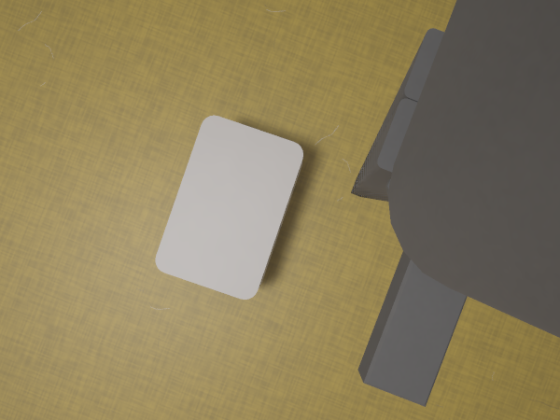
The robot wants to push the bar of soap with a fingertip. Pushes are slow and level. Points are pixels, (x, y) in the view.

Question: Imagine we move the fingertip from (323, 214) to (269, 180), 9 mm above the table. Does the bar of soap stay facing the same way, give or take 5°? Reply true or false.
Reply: false

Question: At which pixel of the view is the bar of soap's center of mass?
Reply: (233, 208)
